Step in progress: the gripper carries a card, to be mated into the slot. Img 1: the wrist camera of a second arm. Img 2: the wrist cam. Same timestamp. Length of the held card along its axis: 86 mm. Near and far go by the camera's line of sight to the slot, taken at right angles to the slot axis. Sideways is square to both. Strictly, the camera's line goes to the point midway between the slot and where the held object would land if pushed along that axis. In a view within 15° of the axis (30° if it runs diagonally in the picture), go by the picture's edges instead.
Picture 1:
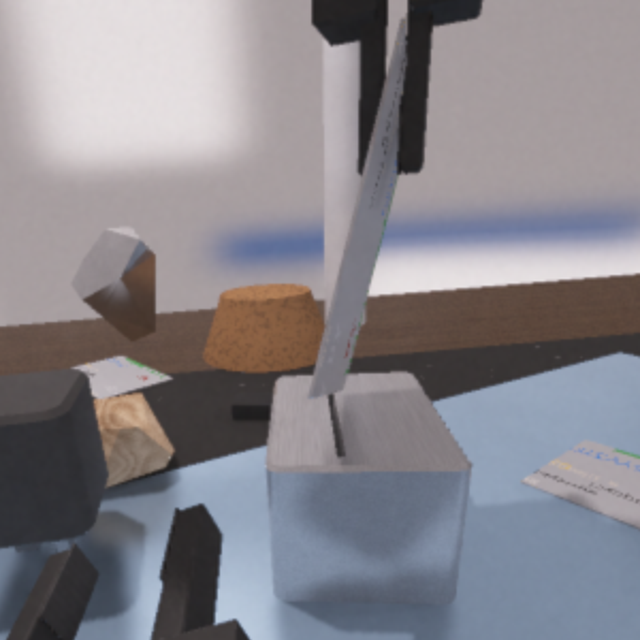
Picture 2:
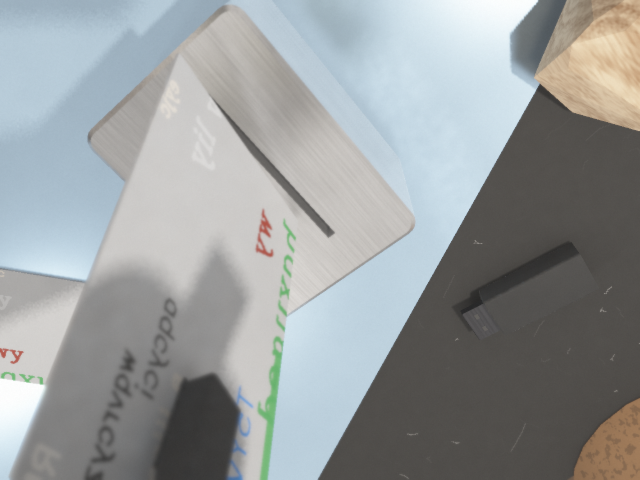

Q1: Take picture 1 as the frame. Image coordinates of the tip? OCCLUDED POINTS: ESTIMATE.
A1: [328, 393]
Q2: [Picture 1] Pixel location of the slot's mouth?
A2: [334, 415]
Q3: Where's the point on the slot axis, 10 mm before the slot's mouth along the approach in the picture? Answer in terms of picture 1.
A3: [334, 385]
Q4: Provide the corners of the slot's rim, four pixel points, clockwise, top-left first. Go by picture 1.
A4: [325, 385], [332, 385], [346, 456], [336, 457]
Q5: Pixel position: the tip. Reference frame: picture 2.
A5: [244, 147]
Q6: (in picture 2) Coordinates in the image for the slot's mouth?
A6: [263, 160]
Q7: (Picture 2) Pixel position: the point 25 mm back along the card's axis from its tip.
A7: [227, 226]
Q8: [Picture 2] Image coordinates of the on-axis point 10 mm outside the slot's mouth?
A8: [258, 174]
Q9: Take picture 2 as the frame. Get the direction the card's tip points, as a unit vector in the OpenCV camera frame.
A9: [0.06, -0.75, 0.65]
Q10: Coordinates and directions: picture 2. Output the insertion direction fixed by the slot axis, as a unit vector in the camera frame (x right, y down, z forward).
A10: [0.03, -0.47, 0.88]
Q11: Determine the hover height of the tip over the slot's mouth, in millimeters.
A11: 10.2
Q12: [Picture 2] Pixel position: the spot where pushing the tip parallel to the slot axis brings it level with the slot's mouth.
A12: [250, 133]
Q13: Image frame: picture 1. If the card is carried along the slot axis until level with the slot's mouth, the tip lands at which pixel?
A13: [328, 424]
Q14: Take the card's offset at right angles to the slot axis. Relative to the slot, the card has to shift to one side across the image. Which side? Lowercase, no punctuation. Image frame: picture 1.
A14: right
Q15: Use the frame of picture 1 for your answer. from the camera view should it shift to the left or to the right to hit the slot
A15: to the right
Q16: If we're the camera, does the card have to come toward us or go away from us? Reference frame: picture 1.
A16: away from us
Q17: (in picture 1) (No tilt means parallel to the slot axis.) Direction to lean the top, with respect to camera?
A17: Toward the camera.
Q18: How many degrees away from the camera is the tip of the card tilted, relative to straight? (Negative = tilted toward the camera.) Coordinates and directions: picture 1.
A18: -16°
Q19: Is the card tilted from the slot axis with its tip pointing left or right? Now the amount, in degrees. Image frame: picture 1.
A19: 14 degrees left
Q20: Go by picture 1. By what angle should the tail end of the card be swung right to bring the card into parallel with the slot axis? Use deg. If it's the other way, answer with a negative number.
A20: -14
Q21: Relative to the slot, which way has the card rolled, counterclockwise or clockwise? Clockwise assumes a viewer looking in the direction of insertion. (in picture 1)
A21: clockwise
